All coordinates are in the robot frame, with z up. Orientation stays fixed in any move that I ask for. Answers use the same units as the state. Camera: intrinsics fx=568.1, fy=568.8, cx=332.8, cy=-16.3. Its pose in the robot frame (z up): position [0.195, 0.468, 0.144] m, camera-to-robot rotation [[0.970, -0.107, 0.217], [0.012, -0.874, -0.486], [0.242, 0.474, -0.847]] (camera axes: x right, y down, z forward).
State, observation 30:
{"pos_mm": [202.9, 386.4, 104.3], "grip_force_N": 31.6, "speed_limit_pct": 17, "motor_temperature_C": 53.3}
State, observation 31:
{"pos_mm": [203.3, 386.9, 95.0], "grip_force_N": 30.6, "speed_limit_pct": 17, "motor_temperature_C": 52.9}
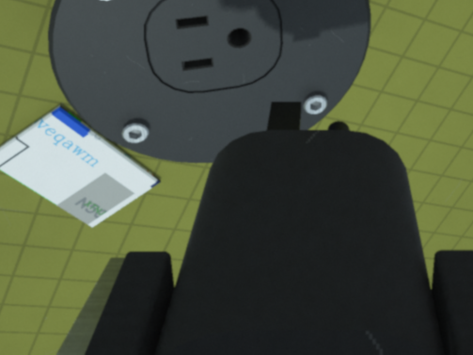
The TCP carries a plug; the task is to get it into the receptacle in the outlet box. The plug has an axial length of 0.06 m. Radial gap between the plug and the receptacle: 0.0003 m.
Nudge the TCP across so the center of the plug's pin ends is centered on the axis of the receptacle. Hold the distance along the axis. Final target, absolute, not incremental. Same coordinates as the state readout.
[185.6, 391.1, 95.0]
